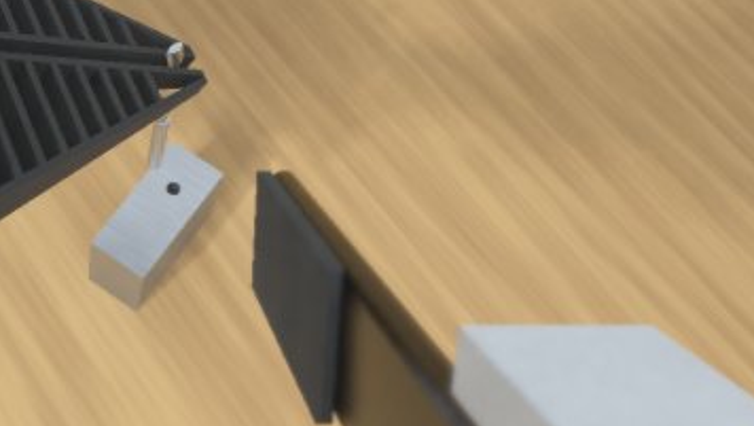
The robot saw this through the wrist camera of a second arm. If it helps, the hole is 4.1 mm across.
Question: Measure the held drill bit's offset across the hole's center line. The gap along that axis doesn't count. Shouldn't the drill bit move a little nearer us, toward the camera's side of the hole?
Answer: No
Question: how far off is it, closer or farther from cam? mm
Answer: closer, 4.1 mm
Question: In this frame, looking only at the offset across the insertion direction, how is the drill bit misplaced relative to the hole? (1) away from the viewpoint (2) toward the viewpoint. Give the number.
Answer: 2
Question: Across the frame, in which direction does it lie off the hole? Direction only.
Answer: left
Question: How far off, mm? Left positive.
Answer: 6.4 mm
